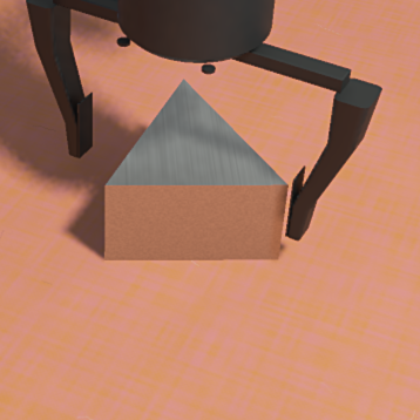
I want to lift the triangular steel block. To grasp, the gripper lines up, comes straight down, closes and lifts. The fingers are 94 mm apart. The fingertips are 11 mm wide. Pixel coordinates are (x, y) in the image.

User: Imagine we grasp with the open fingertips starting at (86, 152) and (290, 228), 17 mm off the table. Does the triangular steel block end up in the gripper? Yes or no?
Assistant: Yes
